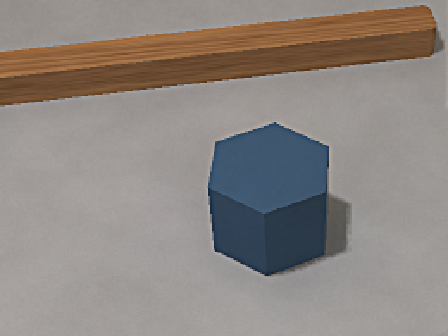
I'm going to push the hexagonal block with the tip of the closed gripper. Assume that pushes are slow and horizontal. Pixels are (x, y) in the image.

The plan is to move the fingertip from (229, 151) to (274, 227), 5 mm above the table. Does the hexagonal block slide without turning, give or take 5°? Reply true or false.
true
